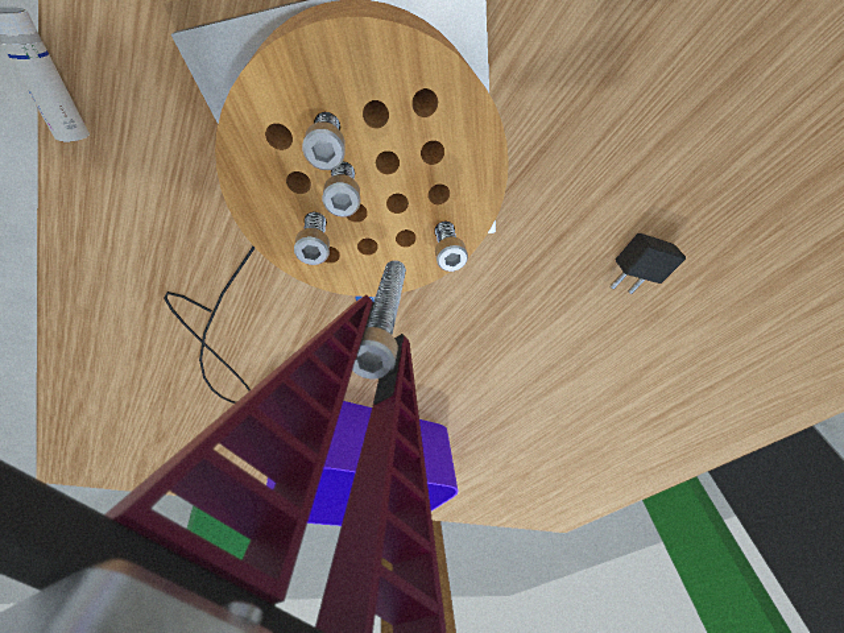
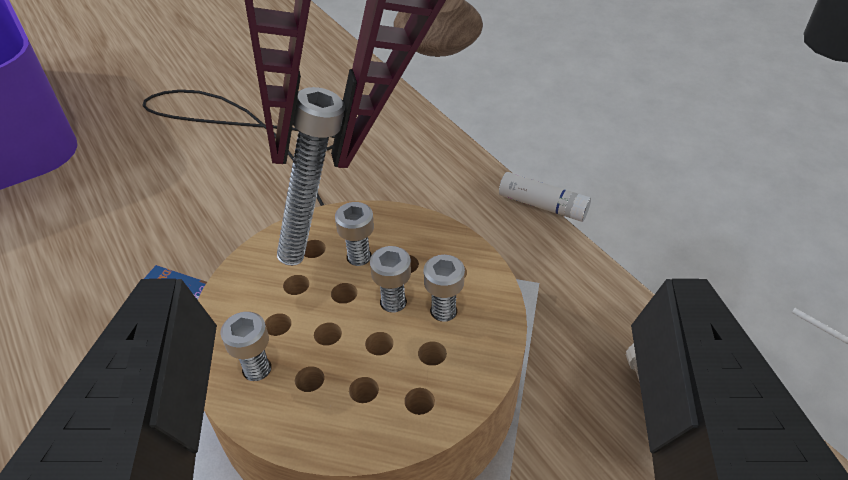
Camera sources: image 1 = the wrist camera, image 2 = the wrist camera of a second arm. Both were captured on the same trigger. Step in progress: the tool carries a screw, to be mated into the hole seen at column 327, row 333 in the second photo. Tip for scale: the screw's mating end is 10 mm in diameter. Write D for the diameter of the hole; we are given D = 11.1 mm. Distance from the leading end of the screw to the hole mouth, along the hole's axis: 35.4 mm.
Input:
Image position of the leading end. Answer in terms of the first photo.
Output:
(395, 269)
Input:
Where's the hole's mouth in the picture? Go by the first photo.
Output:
(397, 203)
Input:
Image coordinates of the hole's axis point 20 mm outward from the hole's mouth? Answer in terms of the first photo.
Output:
(400, 225)
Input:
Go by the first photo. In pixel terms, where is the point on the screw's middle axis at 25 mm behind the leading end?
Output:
(388, 296)
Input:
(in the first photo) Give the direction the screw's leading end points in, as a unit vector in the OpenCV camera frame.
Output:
[0.06, -0.54, 0.84]
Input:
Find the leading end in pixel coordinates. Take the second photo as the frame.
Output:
(290, 256)
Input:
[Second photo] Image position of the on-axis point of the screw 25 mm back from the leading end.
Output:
(300, 205)
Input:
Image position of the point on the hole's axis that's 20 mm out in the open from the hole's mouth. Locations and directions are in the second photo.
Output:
(321, 302)
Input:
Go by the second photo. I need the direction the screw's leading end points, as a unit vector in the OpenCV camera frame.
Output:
[-0.26, 0.72, 0.65]
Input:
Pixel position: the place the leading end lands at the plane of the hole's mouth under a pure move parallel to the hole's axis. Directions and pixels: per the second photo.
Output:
(303, 316)
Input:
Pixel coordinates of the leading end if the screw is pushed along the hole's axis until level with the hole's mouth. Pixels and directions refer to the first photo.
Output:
(390, 227)
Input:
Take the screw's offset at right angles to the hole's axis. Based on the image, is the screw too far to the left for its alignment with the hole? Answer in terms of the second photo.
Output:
Yes
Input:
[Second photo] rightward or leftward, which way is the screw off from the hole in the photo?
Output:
leftward
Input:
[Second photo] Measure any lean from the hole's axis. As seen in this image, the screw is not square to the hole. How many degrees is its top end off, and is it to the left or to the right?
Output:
17 degrees, to the right
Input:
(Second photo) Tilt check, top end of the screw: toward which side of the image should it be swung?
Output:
Left
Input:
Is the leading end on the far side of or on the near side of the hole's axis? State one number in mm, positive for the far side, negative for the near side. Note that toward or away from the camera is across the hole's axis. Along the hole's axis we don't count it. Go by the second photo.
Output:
11.4
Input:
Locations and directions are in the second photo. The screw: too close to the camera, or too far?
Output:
Too far
